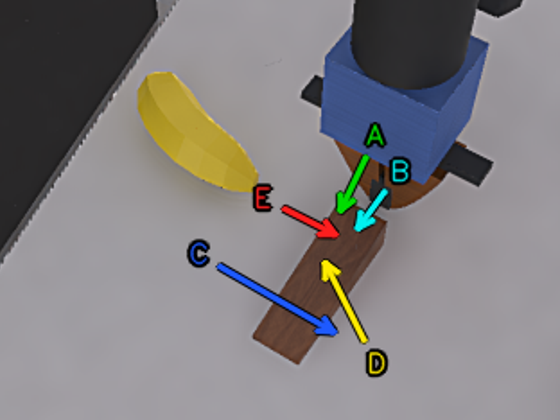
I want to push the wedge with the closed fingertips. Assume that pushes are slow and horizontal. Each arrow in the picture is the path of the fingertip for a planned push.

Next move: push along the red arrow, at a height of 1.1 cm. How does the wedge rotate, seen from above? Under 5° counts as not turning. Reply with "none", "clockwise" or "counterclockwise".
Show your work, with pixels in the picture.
The push goes from (284, 208) to (335, 234).
In the picture, it goes mostly right.
The center of mass is at (331, 267).
The push's line passes above the center of mass.
Pushing right, above the center of mass, turns it clockwise.
Answer: clockwise
